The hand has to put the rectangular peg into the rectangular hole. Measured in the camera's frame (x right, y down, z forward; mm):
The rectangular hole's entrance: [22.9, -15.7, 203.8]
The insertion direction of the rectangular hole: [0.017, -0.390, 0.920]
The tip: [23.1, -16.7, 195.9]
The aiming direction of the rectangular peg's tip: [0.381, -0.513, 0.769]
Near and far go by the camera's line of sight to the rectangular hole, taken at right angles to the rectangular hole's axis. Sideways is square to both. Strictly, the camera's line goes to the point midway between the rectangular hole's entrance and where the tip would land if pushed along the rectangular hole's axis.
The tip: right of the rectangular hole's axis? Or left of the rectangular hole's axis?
right
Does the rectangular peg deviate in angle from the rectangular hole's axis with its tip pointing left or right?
right
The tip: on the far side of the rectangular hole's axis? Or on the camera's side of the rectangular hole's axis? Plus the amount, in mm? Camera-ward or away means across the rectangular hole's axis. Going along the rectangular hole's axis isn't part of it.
3.8 mm to the camera's side
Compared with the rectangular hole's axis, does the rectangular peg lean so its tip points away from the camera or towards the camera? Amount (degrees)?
3 degrees towards
